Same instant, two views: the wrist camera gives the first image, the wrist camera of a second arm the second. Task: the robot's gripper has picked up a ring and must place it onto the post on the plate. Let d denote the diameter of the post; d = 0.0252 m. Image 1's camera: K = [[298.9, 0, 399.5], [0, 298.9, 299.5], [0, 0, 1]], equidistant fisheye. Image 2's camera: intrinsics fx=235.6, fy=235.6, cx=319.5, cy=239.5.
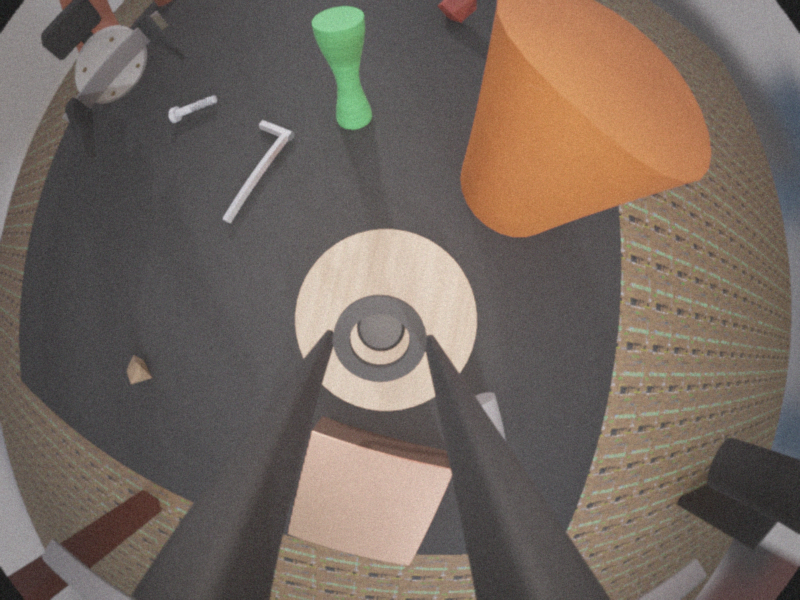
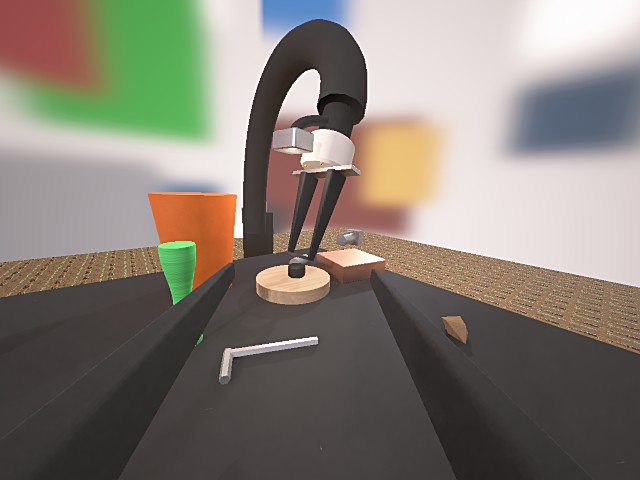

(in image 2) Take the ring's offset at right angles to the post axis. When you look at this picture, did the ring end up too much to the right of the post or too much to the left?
right
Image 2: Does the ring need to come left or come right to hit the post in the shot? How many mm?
Left, 4 mm
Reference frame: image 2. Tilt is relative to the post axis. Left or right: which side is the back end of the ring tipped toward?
Right
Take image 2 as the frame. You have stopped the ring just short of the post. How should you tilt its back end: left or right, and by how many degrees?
Left, 15°
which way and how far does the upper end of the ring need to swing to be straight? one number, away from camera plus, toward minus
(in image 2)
-15°
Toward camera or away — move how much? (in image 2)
3 mm toward the camera.
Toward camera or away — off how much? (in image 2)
3 mm away from the camera.
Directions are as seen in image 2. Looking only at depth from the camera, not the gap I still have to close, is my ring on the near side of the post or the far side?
It's on the far side.
